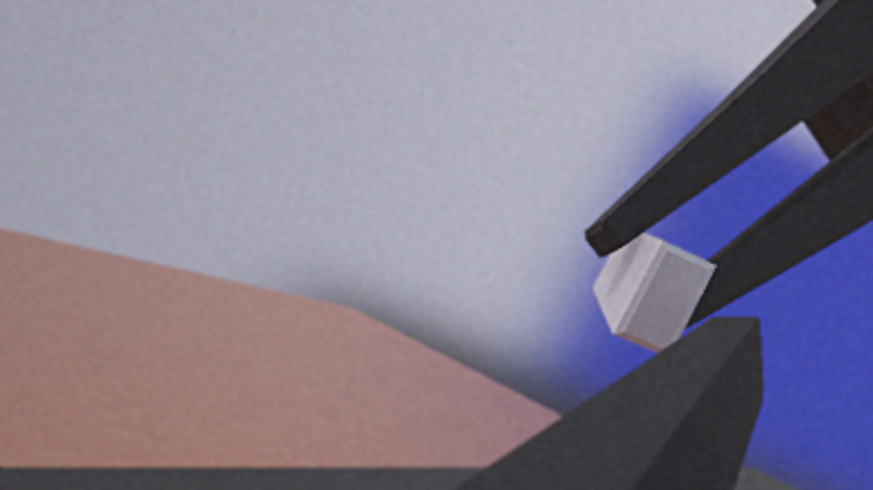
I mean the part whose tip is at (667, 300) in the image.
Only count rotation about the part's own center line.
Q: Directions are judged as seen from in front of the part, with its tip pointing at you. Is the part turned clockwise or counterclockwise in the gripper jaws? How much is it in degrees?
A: 28° counterclockwise
